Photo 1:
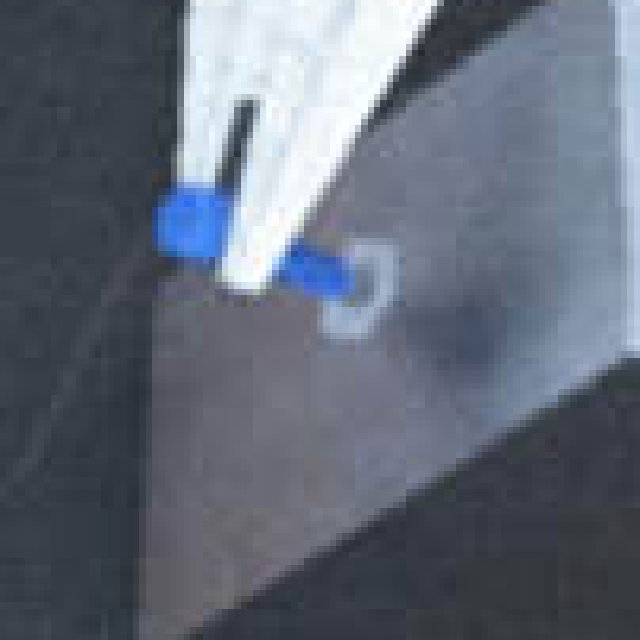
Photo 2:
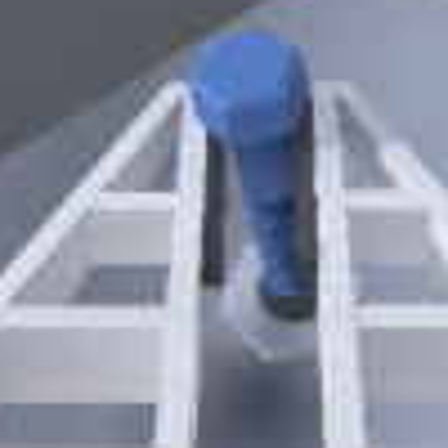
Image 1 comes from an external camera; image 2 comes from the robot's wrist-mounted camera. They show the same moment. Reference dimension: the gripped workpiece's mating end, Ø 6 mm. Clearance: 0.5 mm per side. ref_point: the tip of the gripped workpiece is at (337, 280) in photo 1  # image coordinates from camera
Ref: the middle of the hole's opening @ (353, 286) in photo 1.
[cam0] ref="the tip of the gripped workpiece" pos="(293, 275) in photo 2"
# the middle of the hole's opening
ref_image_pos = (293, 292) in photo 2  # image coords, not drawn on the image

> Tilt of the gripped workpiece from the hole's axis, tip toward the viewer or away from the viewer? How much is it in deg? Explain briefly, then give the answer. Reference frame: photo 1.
Tip at (337, 280)
20 mm back along its center line: (231, 237)
If it were straight, that would be at (222, 224)
The difference has a component of 11.9 px toward the viewer
At about 3.56 px/mm, that's 11.9 / 3.56 = 3.3 mm
Its rear end leans asin(3.3 / 20) = 9° that way, so its tip points away from the viewer
So: 9° away
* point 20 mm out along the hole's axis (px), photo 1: (238, 231)
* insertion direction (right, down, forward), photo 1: [0.79, 0.46, 0.40]
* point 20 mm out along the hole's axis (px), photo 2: (297, 165)
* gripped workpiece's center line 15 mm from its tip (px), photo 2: (270, 175)
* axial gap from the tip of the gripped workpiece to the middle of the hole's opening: 2.7 mm
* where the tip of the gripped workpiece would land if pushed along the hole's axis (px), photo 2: (293, 290)
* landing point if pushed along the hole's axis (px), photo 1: (352, 287)
